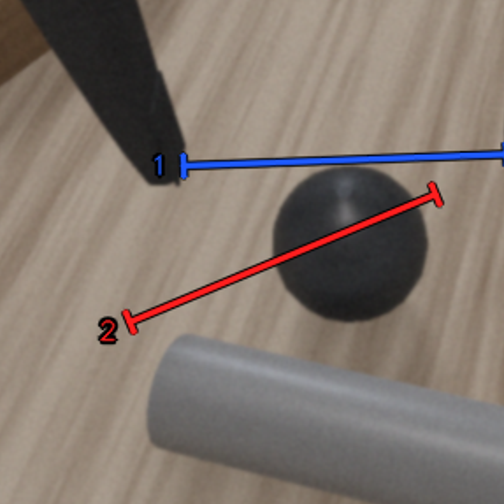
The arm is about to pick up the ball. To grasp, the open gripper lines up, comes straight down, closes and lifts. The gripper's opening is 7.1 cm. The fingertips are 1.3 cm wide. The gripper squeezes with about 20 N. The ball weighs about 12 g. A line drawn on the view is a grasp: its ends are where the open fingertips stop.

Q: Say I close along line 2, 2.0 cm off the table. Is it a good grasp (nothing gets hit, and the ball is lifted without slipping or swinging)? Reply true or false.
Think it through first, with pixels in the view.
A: Open fingertips: [129, 322] and [435, 194]
Way in: clear.
The fingers overlap it by 1.4 cm from their tips.
Width at the pads: 3.2 cm
Once gripped, the pads press on it about 10° from head-on.
Weight: about 12 g
Center of mass: [350, 244], 0.1 cm horizontally from the middle of where it's gripped
The pads can hold that.
Answer: true
